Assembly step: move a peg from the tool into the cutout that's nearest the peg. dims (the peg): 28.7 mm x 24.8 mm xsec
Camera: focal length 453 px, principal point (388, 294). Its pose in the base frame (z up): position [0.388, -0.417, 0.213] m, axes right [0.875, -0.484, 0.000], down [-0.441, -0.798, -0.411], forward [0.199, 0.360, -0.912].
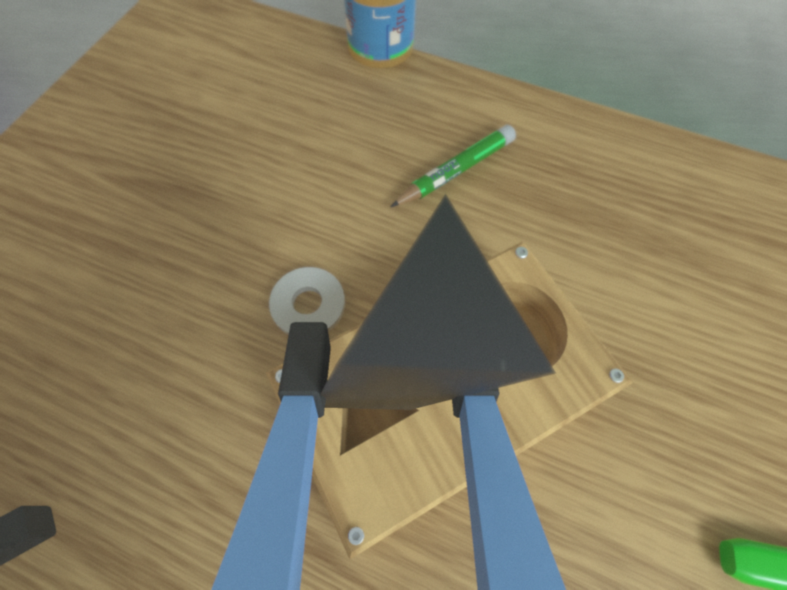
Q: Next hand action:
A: Tilt the peg's tail end 11° to the left and 7° toward the top of the picture, pivoting on its tip. Twist it 29° anticlockwise, as seen from its tail end. Then guide it straight in.
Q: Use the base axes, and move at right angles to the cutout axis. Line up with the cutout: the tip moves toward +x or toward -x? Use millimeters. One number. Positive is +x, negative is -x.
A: -1
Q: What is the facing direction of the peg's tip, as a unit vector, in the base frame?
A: [-0.11, 0.19, -0.98]
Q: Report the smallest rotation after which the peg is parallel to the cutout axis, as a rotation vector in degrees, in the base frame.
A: [-11, -6, 0]
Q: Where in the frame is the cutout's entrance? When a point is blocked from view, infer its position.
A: (368, 409)
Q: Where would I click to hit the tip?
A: (364, 380)
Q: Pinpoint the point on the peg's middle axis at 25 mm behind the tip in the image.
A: (378, 367)
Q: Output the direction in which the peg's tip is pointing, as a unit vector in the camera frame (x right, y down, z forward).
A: [-0.19, 0.30, 0.94]
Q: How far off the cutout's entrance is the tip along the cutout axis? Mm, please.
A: Unclear from nearly end-on: about 38 to 57 mm. A side view would settle it.
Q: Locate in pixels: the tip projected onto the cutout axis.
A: (362, 383)
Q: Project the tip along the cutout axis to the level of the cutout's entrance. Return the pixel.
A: (369, 407)
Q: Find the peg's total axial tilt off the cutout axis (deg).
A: 13
